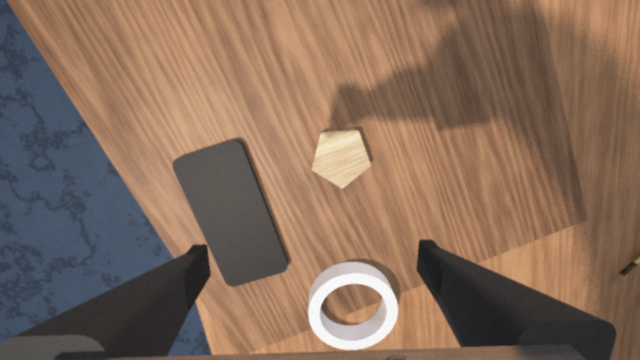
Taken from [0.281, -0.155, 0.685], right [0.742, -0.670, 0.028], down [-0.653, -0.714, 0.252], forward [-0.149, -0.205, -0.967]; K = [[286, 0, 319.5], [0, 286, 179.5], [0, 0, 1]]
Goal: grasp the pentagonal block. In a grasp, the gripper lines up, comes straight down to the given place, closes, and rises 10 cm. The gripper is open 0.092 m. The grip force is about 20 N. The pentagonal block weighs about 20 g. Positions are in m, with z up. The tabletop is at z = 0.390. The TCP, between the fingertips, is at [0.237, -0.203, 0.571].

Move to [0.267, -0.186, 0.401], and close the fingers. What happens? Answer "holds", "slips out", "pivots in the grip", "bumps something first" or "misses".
holds
